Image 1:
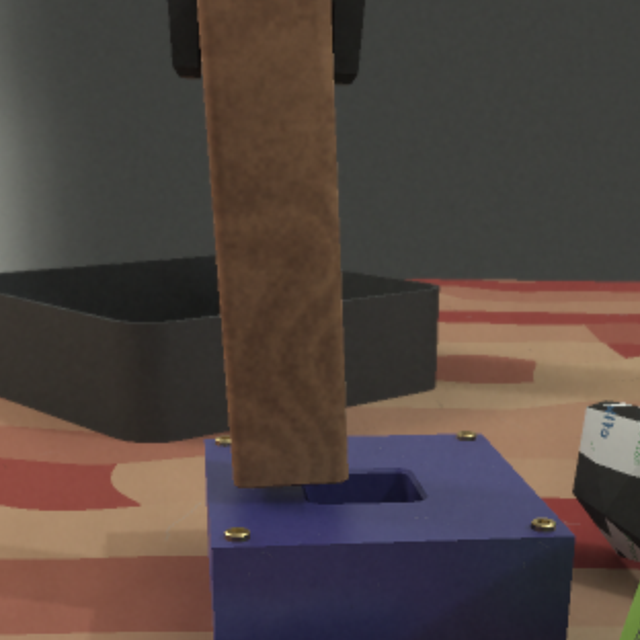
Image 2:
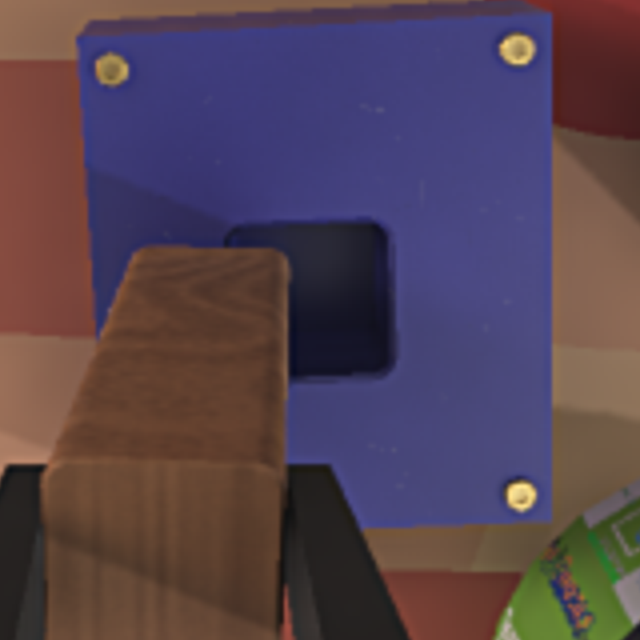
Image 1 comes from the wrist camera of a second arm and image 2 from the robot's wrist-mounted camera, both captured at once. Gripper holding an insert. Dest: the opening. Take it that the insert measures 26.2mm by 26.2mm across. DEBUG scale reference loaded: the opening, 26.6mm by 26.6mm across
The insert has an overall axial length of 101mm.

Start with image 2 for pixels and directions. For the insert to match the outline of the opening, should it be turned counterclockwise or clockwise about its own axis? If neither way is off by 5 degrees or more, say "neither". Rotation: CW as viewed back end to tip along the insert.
neither
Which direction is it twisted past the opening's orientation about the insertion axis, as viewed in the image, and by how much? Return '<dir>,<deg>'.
clockwise,3
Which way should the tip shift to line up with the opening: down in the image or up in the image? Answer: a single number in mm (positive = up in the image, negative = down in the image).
+2.5
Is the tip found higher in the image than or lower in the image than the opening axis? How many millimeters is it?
Lower, 2.5 mm
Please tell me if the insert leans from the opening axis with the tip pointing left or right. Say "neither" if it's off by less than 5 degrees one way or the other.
neither
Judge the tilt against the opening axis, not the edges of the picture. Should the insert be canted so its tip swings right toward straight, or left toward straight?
Left
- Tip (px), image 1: (290, 470)
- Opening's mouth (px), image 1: (361, 485)
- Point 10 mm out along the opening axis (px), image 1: (361, 444)
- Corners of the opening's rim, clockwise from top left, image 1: (300, 471), (406, 468), (426, 500), (311, 503)
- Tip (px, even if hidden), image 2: (209, 323)
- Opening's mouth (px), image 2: (310, 302)
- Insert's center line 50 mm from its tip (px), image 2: (190, 421)
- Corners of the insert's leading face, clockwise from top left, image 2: (133, 248), (286, 251), (283, 397), (134, 393)
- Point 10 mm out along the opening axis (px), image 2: (314, 318)
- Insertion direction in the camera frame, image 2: [0.03, -0.23, 0.97]
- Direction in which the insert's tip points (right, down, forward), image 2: [0.07, -0.24, 0.97]
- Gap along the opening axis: 4.6 mm
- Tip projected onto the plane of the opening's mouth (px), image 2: (209, 316)
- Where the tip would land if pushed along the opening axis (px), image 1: (290, 489)
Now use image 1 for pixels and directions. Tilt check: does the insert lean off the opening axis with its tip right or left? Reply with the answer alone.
Right
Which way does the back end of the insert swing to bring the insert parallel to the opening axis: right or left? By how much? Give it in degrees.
Right, 3 degrees
